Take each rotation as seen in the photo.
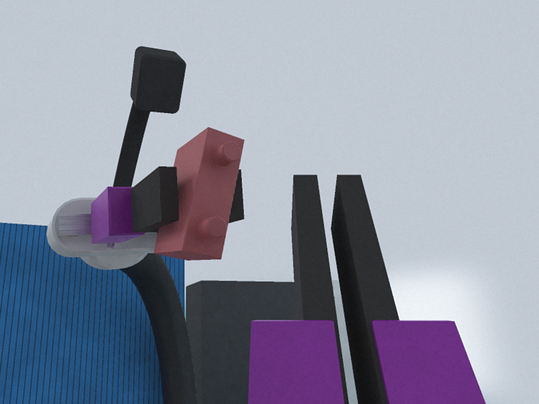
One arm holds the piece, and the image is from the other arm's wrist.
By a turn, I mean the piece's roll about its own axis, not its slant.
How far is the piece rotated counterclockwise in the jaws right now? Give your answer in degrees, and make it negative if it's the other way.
-15
